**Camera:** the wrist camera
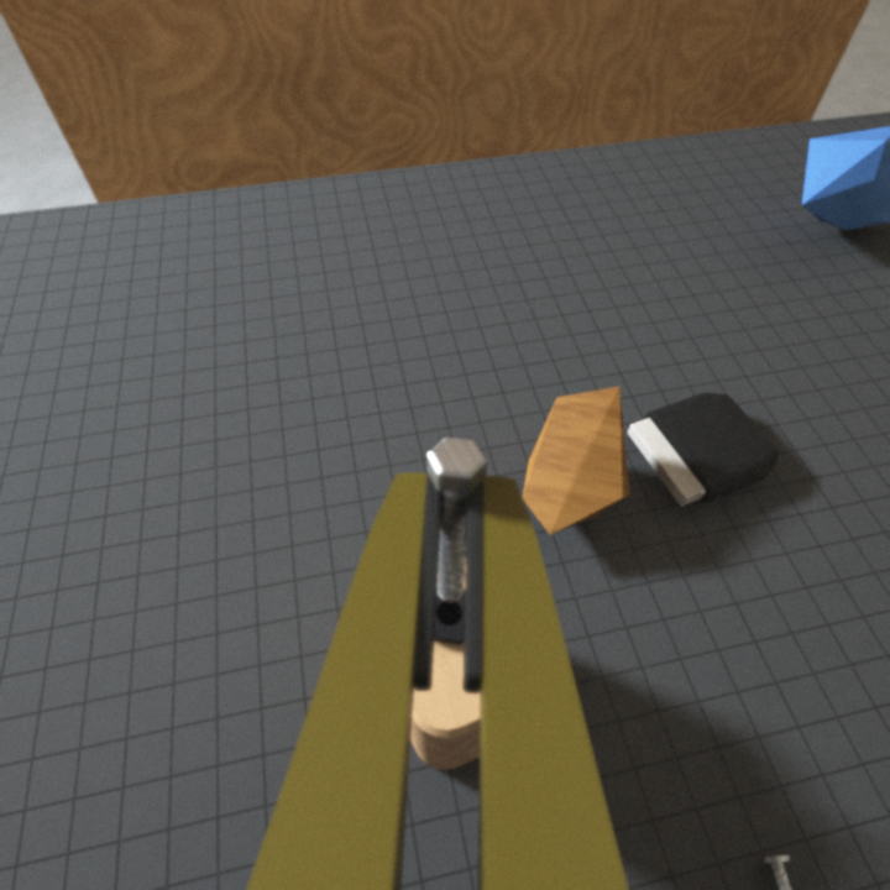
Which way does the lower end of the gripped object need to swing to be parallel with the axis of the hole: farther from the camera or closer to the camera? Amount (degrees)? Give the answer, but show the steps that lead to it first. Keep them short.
Lower end at (450, 590)
30 mm back along its center line: (455, 485)
If it were straight, that would be at (453, 515)
The difference has a component of 31.3 px farther from the camera
At about 5.72 px/mm, that's 31.3 / 5.72 = 5.5 mm
Its tail end leans asin(5.5 / 30) = 11° that way, so its lower end points closer to the camera
Answer: Farther, 11 degrees

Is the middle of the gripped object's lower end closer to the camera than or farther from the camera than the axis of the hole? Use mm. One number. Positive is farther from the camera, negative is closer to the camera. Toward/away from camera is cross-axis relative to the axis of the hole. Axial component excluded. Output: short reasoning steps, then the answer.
Lower end at (450, 590), hole at (449, 612)
Gap along the axis ≈ 5.4 mm
Pushed straight in, it lands at (449, 601)
Its miss has a component of 11.6 px farther from the camera
Scale that way ≈ 4.96 px/mm
Offset = 11.6 / 4.96 = 2.3 mm
Answer: +2.3
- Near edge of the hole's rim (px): (448, 625)
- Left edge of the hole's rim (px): (436, 612)
